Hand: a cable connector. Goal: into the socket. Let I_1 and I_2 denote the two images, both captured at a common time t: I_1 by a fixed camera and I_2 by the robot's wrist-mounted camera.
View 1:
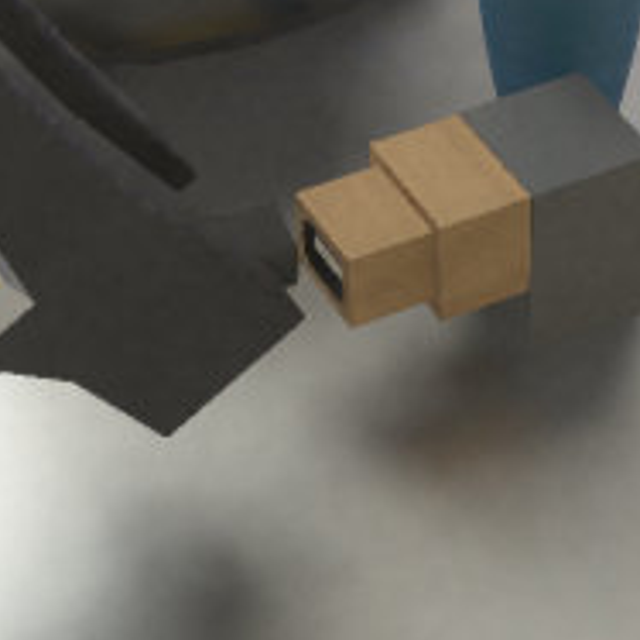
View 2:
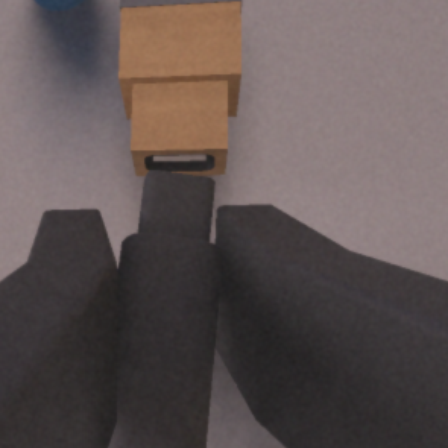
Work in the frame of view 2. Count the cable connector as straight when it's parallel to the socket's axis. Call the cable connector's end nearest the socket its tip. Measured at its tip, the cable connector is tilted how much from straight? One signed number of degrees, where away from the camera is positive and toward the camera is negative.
+2°
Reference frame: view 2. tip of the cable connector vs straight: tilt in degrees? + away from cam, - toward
+2°
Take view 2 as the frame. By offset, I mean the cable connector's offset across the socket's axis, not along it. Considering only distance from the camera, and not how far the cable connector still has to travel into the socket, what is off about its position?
It is too close to the camera
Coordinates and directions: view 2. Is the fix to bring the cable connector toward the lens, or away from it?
Away from the lens, 5.0 mm.
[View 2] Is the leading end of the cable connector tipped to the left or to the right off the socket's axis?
right
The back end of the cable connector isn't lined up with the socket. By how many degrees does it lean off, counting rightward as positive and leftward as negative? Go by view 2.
-5°
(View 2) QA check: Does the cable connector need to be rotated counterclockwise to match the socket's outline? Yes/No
Yes
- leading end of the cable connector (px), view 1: (285, 241)
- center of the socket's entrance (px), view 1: (323, 260)
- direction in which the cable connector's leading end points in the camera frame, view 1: [0.92, -0.22, 0.34]
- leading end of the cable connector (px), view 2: (179, 181)
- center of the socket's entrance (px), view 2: (179, 163)
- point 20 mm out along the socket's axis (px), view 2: (177, 287)
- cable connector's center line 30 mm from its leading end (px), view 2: (157, 382)
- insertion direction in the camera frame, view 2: [0.06, -0.96, 0.27]
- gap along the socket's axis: 4.9 mm
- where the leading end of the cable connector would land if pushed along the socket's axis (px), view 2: (179, 150)
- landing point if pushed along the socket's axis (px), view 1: (322, 229)
